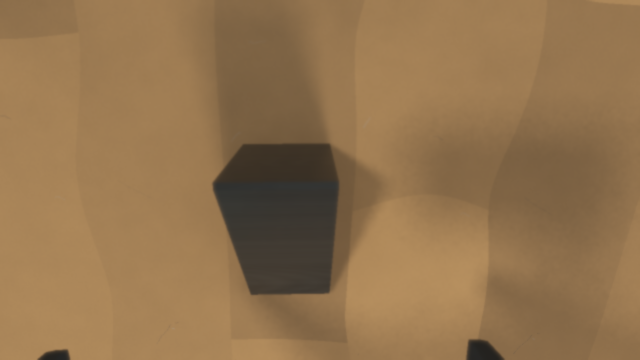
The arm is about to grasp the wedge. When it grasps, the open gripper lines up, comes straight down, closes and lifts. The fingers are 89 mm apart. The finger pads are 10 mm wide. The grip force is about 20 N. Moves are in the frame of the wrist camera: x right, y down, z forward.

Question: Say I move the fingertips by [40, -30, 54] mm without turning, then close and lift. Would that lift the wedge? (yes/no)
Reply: no

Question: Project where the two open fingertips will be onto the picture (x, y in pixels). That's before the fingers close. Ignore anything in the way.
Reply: [276, 210] and [521, 205]

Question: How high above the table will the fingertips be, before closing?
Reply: 11 mm
